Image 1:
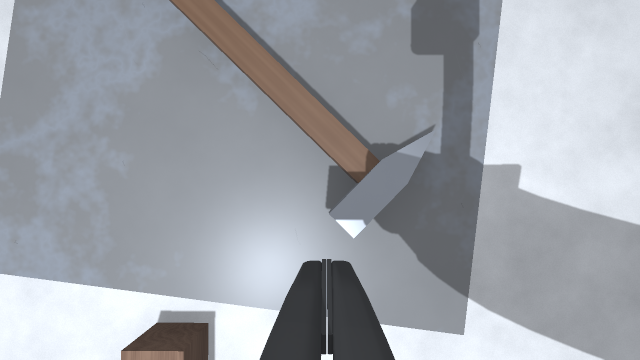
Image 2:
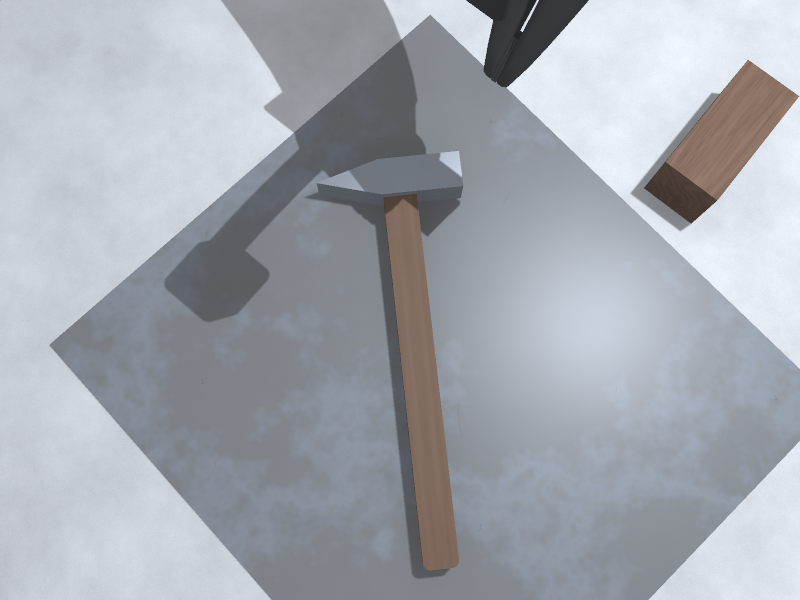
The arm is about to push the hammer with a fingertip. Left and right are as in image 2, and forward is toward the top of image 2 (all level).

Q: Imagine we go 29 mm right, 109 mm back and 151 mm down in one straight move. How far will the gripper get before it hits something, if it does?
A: All the way
